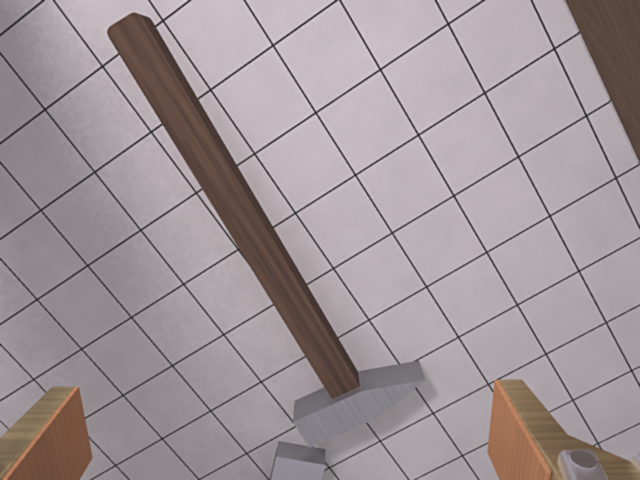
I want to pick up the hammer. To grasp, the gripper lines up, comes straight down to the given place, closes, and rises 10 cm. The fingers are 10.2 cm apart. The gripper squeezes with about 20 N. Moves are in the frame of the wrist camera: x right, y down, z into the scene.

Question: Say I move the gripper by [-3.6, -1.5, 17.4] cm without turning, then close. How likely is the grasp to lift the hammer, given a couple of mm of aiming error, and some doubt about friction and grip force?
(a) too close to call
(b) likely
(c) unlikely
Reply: b

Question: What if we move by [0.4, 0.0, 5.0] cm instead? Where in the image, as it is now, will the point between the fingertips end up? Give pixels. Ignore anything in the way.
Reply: [307, 369]
